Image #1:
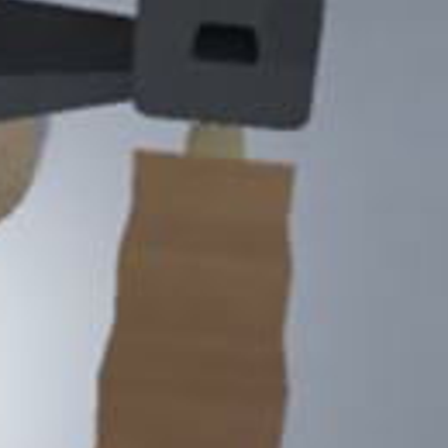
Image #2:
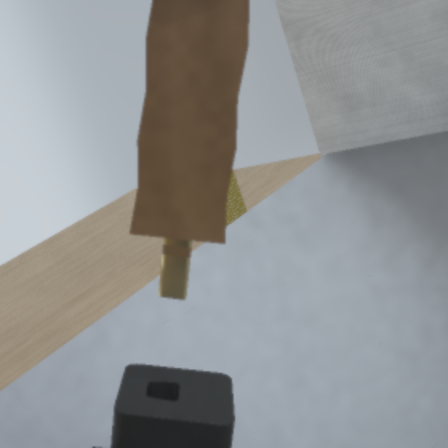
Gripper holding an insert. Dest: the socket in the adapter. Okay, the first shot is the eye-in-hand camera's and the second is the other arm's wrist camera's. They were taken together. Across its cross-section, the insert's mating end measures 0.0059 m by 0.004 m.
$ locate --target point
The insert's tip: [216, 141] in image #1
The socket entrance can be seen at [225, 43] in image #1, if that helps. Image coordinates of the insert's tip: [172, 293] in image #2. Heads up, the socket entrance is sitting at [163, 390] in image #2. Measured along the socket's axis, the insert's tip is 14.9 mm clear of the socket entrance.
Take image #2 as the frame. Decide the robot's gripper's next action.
It's lined up and straight, so guide it straight in.
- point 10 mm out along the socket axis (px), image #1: [219, 107]
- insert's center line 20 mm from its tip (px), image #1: [200, 301]
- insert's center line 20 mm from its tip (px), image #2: [186, 152]
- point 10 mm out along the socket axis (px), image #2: [169, 326]
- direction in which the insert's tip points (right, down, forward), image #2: [-0.09, 0.97, 0.24]
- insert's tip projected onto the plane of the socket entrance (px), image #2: [163, 390]
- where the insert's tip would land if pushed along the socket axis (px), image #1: [225, 43]
